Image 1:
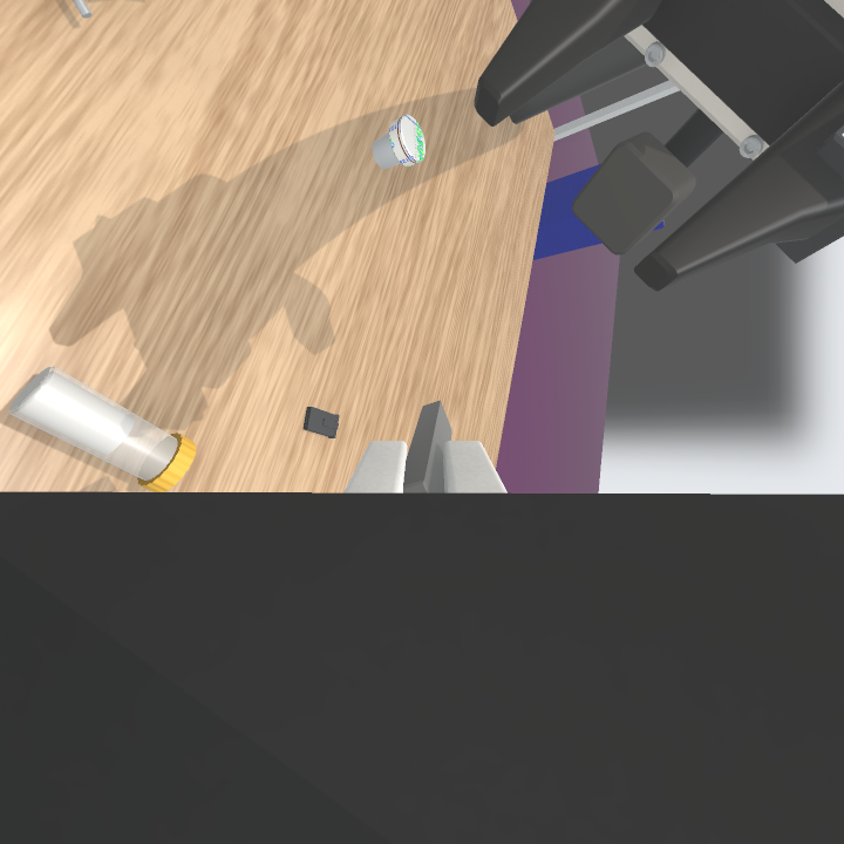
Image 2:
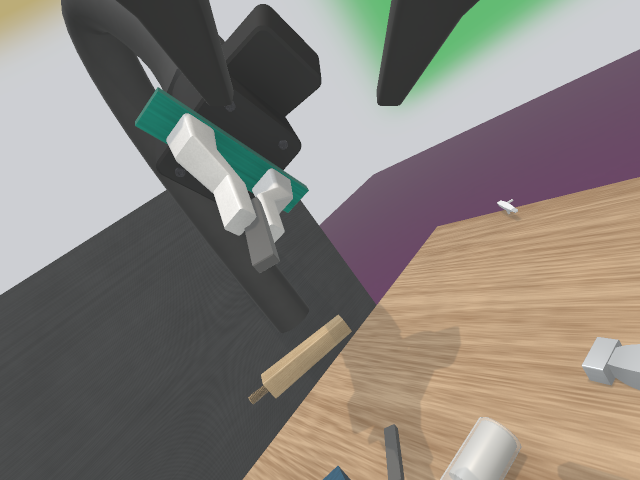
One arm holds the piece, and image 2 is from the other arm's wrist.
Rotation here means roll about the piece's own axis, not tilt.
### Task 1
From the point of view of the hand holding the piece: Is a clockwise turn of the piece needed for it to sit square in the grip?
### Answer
Yes
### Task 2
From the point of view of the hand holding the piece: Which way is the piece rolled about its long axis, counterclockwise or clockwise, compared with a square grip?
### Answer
Counterclockwise
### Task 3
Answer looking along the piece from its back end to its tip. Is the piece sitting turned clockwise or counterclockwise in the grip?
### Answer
Counterclockwise
